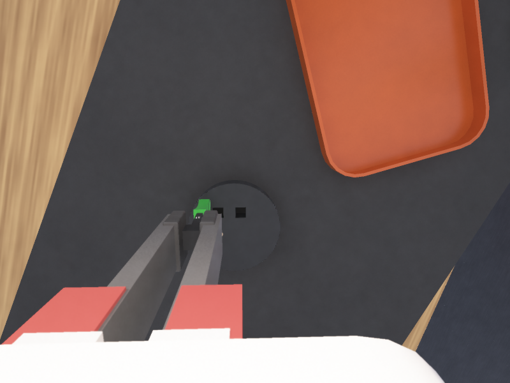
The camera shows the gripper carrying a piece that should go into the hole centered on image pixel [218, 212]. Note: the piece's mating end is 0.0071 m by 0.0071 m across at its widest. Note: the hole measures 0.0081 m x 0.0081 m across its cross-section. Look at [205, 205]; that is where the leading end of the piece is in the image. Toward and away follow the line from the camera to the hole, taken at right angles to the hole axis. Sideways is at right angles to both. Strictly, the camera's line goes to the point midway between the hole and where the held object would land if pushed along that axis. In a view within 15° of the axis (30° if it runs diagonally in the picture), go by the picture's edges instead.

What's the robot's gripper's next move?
Swing the piece's back end 3° away from the camera, pivoting on its tip. Shift the piece 11 mm right and 3 mm away from the camera. Then slide it straight in.
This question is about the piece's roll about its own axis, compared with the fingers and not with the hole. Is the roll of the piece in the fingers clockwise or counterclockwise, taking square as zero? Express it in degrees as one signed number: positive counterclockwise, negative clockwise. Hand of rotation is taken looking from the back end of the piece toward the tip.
0
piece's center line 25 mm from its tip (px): [202, 213]
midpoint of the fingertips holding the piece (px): [196, 232]
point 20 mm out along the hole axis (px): [215, 220]
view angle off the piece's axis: 13°
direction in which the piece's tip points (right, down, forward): [-0.07, -0.18, 0.98]
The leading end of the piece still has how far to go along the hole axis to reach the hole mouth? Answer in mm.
Can't tell exactly from this far: about 0 to 10 mm. A closer look would help.
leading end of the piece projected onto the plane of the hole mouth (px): [206, 204]
